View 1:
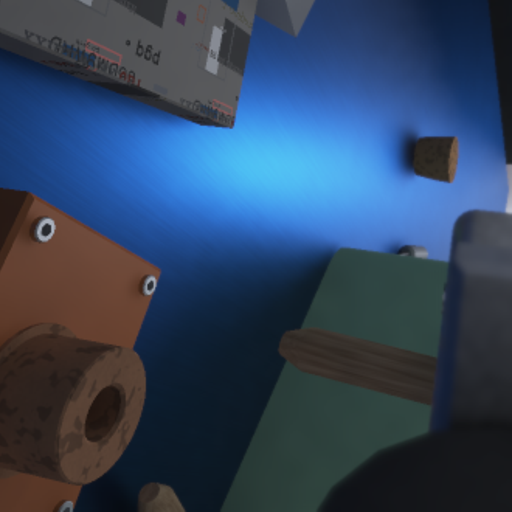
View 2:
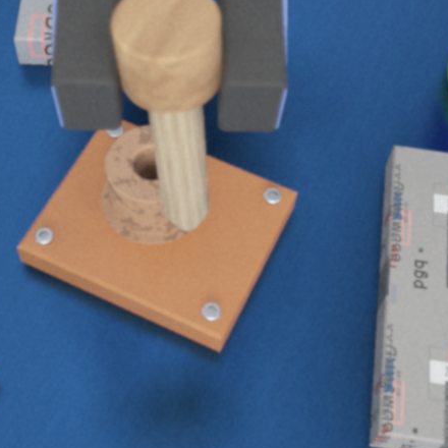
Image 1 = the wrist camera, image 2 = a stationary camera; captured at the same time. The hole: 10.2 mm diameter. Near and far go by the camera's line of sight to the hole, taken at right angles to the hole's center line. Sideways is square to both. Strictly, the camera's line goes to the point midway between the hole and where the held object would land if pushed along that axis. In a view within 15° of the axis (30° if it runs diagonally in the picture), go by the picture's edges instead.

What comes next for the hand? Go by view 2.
Tilt the held dowel's tail end 4° to the right, pivoting on its tip. Move the held dowel 8.4 mm to the left and 31.0 mm further from the camera. Then push it straight in.
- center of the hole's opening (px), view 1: [106, 414]
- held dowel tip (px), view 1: [284, 342]
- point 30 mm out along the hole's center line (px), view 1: [249, 444]
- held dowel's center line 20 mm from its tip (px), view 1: [366, 364]
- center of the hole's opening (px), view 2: [152, 162]
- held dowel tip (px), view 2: [187, 220]
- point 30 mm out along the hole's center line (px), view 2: [149, 87]
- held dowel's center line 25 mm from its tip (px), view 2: [180, 154]
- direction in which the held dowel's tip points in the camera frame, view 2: [0.04, 0.49, 0.87]
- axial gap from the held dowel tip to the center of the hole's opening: 21.7 mm
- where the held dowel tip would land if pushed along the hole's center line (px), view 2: [186, 266]
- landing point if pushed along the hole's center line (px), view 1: [198, 327]
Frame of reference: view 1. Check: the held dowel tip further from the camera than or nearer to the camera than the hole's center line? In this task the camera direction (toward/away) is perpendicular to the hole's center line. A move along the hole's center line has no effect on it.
further
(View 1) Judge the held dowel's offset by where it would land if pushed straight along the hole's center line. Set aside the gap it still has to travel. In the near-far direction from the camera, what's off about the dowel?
It's too far from the camera.
